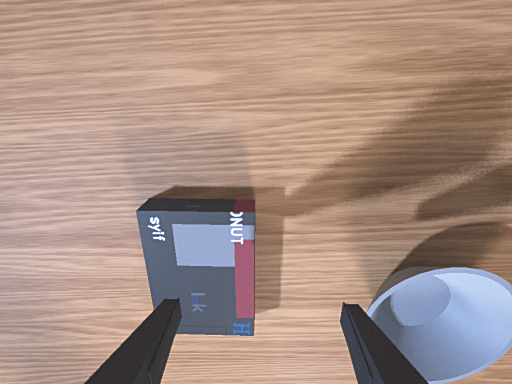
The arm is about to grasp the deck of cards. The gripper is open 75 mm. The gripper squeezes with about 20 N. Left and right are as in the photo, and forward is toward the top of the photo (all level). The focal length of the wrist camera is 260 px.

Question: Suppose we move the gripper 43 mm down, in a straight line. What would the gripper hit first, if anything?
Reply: The deck of cards

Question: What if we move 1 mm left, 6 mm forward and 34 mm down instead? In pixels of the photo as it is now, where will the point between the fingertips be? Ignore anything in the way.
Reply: (259, 255)

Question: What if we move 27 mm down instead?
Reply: (260, 272)

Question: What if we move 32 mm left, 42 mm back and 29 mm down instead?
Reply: (210, 323)

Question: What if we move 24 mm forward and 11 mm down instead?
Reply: (261, 253)
